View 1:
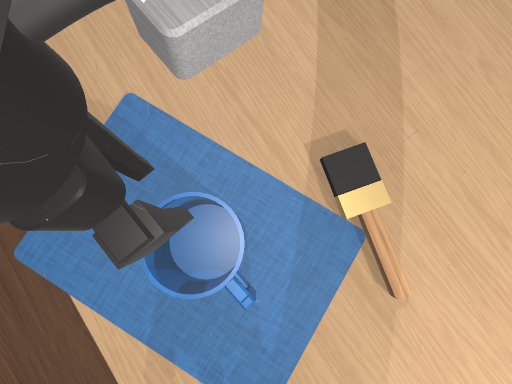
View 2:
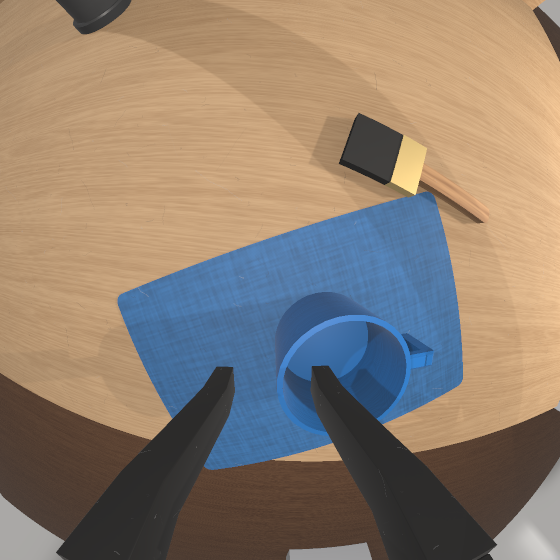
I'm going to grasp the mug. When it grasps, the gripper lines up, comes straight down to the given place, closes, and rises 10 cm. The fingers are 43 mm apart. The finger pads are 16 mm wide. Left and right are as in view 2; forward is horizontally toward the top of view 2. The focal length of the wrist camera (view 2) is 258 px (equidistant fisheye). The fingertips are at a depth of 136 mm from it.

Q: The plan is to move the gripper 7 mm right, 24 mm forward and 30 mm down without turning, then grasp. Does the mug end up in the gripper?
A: No

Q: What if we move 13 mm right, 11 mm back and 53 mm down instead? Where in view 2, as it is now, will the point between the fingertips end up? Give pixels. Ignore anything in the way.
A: [290, 359]

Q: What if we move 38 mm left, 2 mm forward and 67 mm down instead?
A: [225, 337]
